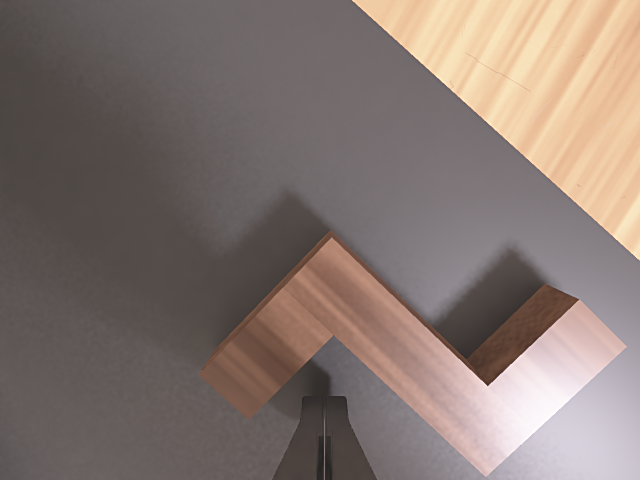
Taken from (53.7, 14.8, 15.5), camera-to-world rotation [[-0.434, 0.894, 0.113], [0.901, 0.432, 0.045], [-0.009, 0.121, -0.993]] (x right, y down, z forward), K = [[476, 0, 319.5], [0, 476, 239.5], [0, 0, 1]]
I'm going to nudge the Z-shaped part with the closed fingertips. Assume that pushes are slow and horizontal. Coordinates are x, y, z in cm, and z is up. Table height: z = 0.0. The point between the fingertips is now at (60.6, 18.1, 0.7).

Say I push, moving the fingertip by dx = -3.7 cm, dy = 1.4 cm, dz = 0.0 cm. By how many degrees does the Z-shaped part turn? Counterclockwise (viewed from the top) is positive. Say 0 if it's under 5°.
0

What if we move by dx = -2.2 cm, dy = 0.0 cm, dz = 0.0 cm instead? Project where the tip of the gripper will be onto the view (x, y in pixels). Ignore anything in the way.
(354, 359)
